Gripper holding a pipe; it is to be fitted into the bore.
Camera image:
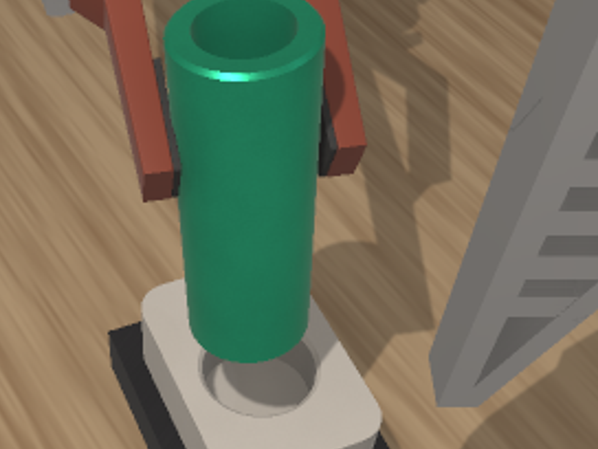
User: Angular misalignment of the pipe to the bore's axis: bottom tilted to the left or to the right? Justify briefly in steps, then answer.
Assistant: Bottom at (248, 316)
50 mm back along its center line: (246, 191)
If it were straight, that would be at (260, 198)
The difference has a component of 14.3 px to the left
At about 3.74 px/mm, that's 14.3 / 3.74 = 3.8 mm
Its tail end leans asin(3.8 / 50) = 4° that way, so its bottom points to the right
So: Right

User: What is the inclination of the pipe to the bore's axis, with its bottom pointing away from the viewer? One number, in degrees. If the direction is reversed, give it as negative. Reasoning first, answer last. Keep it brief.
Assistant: If it were straight, the pipe would be seen about 39° from end-on
It's seen about 42° from end-on
Its tail end leans 42 - 39 = 3° away from the viewer, so its bottom points toward the viewer
So: -3

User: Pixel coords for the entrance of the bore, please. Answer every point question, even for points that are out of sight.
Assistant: (259, 365)

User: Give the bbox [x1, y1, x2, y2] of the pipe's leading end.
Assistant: [188, 273, 308, 363]

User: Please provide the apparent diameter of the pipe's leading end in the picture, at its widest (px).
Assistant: 120 px

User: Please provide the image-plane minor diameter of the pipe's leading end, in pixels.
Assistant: 89 px

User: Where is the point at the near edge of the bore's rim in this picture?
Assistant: (254, 412)

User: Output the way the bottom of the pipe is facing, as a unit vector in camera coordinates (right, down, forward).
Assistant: [0.07, 0.59, 0.81]

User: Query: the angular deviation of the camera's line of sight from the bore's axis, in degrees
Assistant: 36°

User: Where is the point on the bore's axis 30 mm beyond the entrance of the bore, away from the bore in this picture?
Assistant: (266, 307)

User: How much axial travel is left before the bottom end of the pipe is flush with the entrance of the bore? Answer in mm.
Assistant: 25.4 mm

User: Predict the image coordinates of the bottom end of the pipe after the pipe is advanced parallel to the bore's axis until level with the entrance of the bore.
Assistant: (243, 365)

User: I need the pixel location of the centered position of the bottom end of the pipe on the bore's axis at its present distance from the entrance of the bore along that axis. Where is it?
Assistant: (265, 317)
